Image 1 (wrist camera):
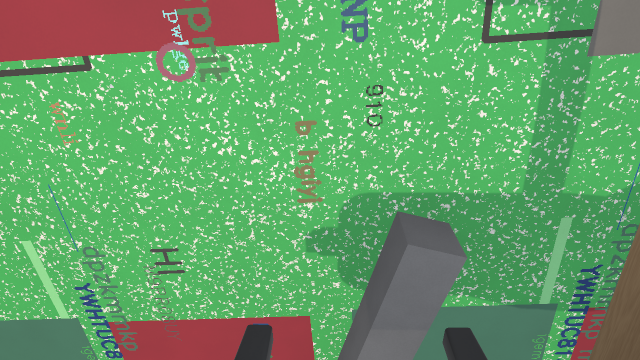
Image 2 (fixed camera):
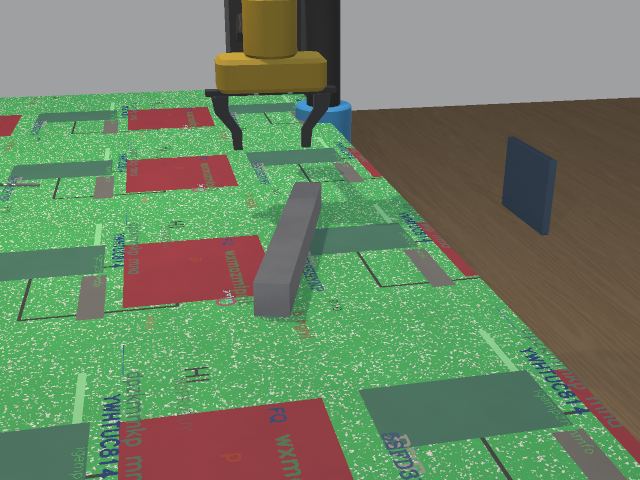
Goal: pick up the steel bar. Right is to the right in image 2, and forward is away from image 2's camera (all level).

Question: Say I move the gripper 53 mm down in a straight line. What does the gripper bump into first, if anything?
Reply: The steel bar
